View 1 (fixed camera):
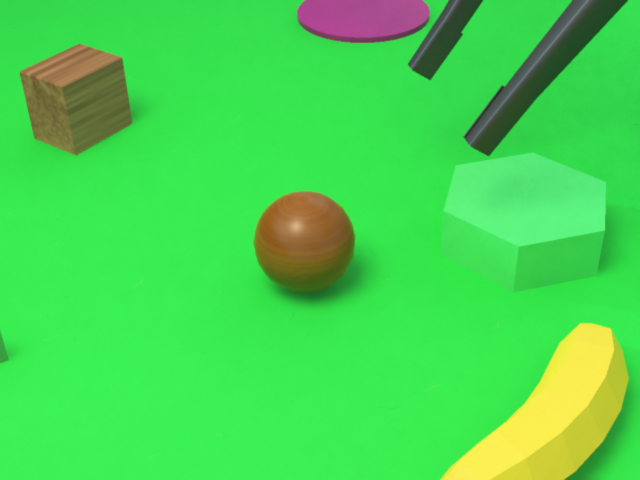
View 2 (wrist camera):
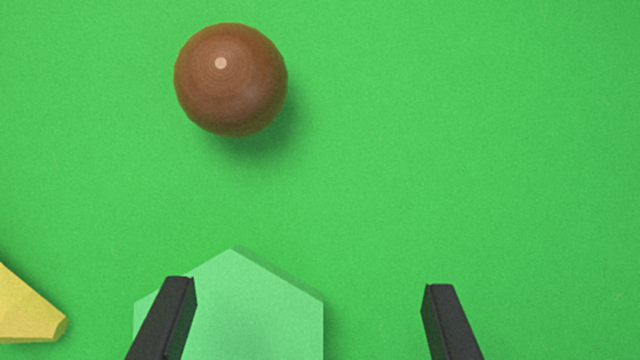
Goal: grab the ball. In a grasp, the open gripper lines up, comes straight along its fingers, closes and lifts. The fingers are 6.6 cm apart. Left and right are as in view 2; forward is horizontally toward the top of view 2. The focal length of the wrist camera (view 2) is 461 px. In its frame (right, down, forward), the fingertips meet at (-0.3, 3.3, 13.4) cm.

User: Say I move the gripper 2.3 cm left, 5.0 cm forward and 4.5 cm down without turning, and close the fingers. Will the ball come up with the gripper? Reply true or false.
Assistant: false
